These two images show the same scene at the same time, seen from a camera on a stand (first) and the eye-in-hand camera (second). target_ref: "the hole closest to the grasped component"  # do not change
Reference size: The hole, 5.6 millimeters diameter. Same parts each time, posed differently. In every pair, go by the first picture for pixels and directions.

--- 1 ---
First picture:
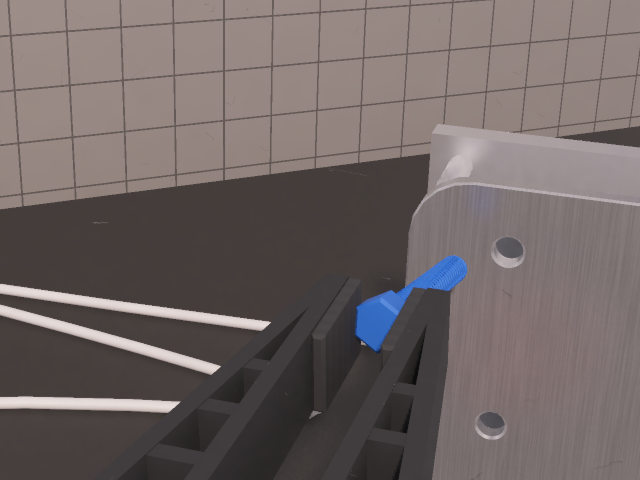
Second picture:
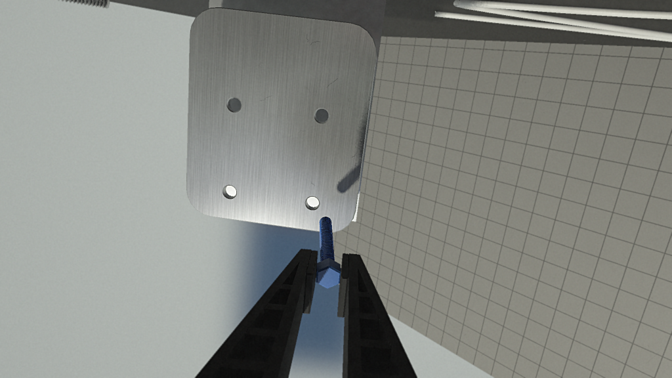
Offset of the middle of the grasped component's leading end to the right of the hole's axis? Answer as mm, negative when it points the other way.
-7.8
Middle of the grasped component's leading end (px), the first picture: x=454, y=268
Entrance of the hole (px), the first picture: x=508, y=251
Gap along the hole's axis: 15.2 mm

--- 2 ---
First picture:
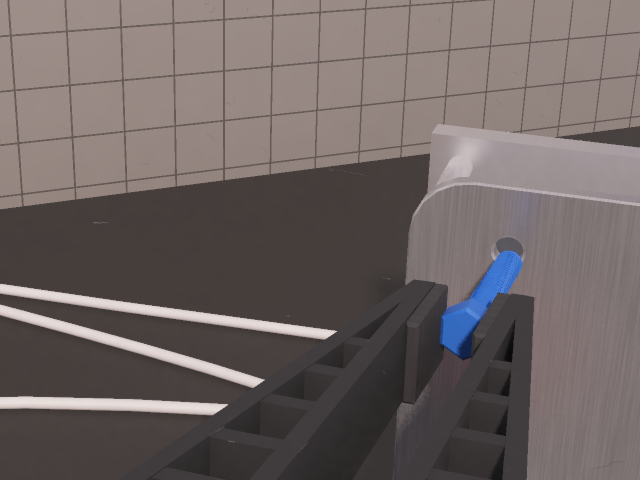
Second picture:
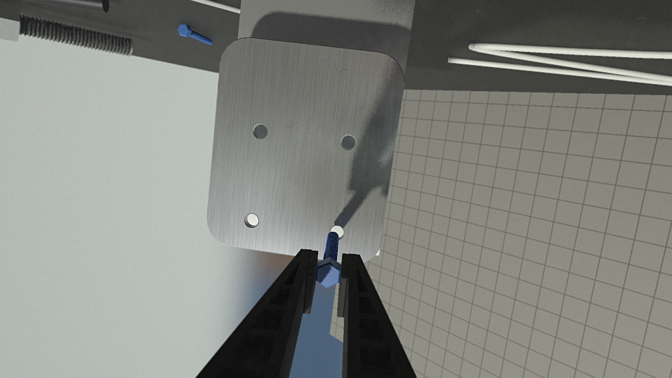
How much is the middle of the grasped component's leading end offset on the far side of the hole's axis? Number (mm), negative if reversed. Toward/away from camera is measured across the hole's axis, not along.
-0.8
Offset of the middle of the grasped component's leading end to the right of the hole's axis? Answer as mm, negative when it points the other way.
0.9
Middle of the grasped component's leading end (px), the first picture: x=509, y=262
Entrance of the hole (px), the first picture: x=508, y=251
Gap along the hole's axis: 6.2 mm

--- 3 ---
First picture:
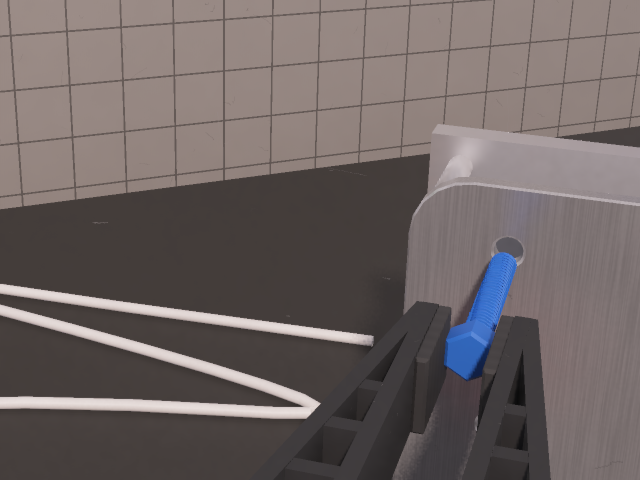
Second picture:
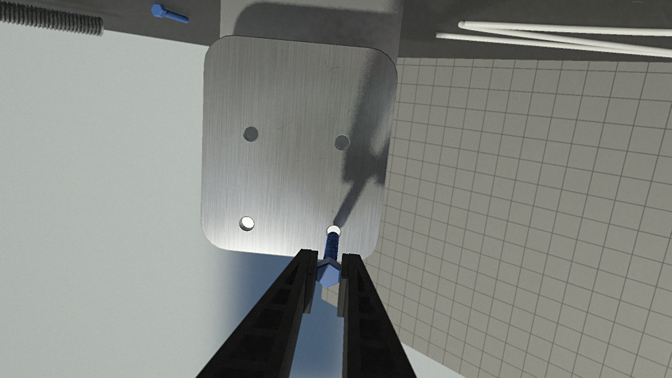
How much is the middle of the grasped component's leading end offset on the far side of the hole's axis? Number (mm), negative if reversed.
0.0
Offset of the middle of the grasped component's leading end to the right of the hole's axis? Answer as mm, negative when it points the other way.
0.0
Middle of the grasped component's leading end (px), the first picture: x=503, y=264
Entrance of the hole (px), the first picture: x=508, y=251
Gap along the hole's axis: 5.8 mm

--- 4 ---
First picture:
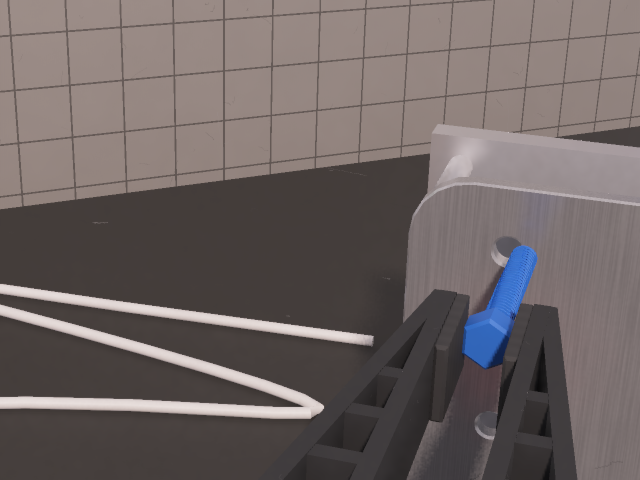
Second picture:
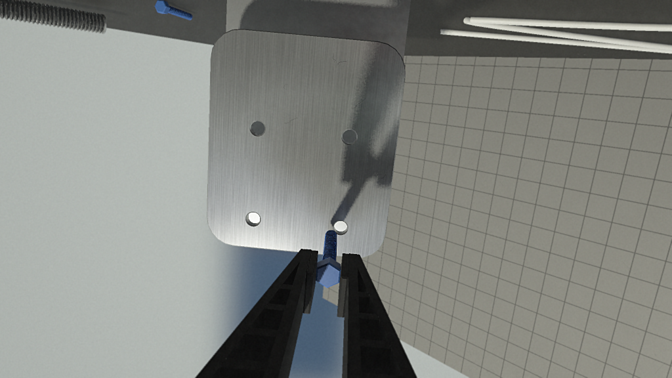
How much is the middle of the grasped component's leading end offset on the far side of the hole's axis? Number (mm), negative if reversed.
-2.5
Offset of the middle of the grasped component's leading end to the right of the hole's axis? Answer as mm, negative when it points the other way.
3.1
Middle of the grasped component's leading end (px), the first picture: x=524, y=257
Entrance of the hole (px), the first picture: x=508, y=251
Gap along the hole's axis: 5.5 mm
